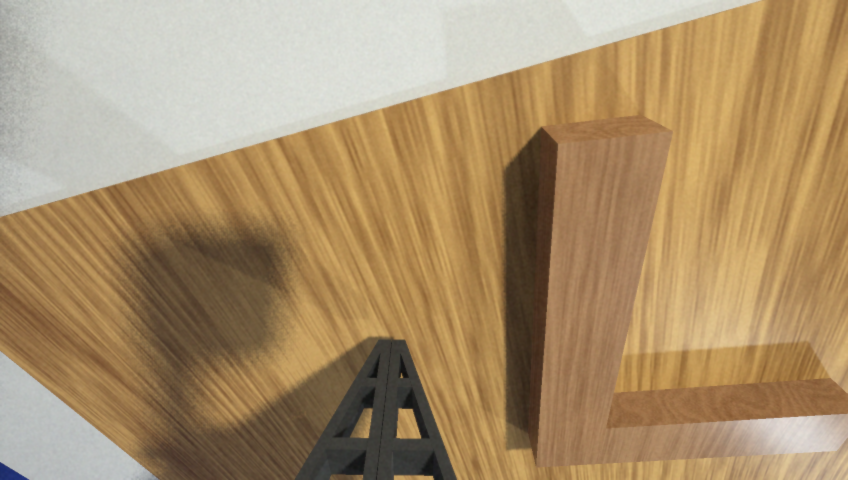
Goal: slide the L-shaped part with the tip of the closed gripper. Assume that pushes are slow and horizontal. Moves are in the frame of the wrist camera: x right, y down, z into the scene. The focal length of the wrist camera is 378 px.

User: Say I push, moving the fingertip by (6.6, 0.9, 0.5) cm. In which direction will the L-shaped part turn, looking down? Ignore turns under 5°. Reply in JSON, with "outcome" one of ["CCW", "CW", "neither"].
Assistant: {"outcome": "neither"}
